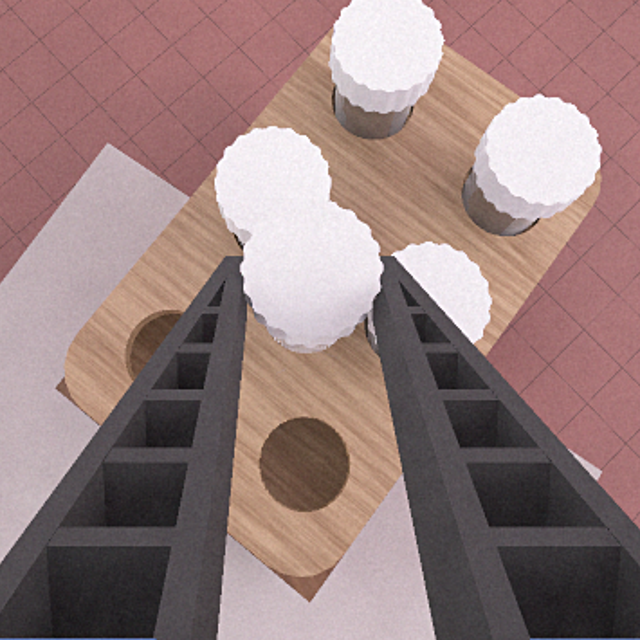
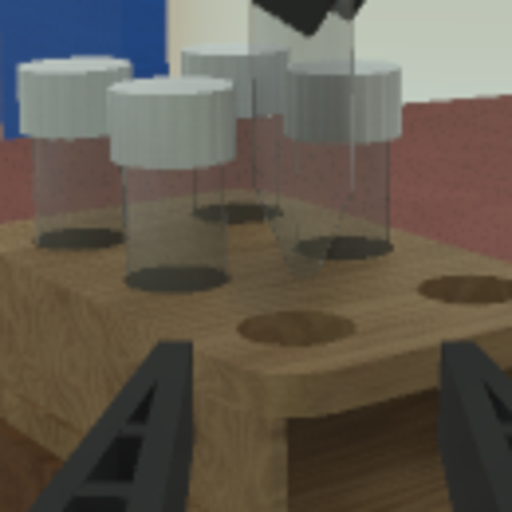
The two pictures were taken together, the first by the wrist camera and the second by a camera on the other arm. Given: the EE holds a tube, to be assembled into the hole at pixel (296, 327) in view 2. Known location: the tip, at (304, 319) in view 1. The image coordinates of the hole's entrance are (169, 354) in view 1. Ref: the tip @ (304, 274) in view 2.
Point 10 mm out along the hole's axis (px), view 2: (296, 272)
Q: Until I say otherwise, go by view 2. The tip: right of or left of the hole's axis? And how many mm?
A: 1.5 mm right
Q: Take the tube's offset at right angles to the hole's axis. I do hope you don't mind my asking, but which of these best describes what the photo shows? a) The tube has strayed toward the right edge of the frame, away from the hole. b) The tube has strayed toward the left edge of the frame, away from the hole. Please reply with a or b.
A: a
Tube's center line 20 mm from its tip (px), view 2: (303, 174)
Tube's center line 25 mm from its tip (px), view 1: (306, 304)
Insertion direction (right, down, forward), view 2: [0.01, 0.98, 0.22]
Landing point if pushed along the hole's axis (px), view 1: (304, 319)
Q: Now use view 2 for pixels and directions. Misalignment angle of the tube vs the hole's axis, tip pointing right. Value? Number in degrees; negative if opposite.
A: 0
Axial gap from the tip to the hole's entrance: 0.5 mm
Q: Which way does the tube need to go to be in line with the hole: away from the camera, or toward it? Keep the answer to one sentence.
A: It needs to go toward the camera.
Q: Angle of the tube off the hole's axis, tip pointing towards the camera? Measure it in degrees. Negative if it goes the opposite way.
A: 0
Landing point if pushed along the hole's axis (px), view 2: (304, 277)
